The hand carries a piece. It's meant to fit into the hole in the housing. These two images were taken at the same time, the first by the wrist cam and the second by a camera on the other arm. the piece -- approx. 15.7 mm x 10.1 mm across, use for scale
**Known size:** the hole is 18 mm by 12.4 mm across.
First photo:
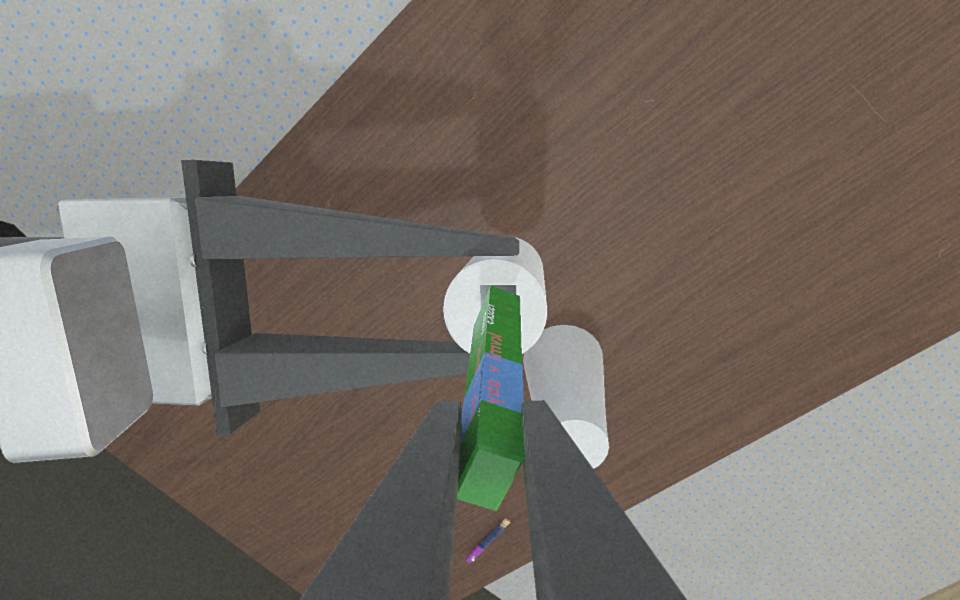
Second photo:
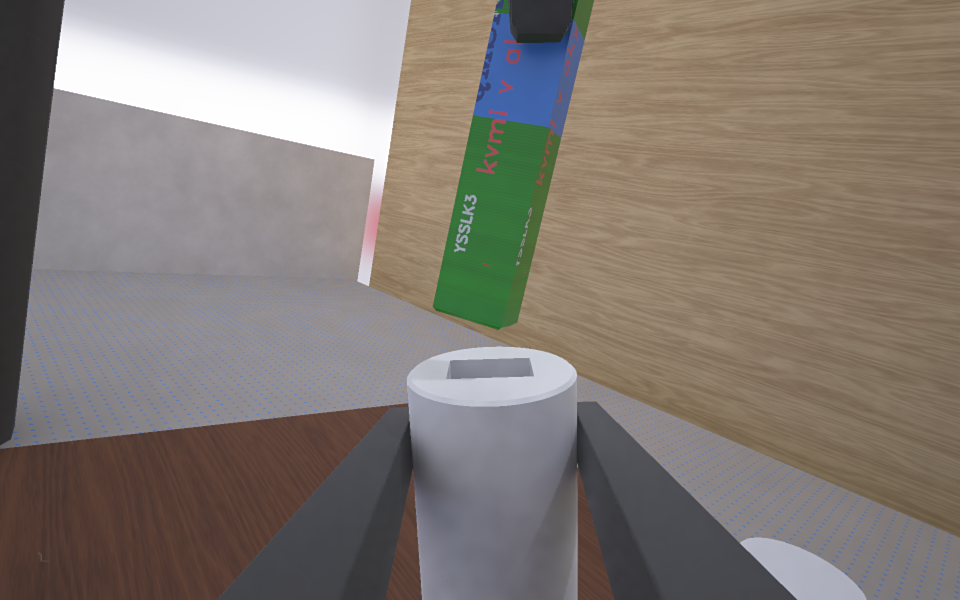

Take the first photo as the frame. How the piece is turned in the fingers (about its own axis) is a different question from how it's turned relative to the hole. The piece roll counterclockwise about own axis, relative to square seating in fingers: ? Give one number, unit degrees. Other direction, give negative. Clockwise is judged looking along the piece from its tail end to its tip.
-21
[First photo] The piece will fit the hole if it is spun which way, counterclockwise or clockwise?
counterclockwise
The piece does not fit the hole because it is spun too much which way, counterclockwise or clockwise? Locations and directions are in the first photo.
clockwise
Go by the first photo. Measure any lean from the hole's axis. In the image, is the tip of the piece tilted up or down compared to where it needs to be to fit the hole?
up
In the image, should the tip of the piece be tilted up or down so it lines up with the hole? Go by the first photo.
down
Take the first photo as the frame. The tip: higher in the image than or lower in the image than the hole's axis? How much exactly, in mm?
higher, 2.8 mm
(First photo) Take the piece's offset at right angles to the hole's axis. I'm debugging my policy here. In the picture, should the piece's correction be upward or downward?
Downward
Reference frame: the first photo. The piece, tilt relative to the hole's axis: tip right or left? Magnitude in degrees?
left, 2 deg
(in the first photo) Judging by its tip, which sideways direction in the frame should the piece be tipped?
Right
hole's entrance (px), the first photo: x=498, y=310
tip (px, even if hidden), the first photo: x=496, y=310
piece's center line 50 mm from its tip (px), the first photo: x=491, y=407
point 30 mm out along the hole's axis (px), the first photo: x=491, y=334
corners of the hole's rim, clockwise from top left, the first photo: x=480, y=284, x=516, y=284, x=516, y=336, x=481, y=335
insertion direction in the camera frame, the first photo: [0.10, -0.21, 0.97]
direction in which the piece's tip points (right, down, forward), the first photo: [0.05, -0.45, 0.89]
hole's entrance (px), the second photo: x=489, y=367
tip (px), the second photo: x=474, y=318
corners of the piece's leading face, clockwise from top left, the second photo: x=436, y=310, x=453, y=307, x=512, y=325, x=498, y=330
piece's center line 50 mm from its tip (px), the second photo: x=529, y=74
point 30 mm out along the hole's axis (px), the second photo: x=484, y=227
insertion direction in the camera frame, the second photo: [0.04, 0.98, 0.20]
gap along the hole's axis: 11.1 mm
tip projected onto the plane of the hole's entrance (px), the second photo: x=476, y=368
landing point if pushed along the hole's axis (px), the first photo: x=498, y=302
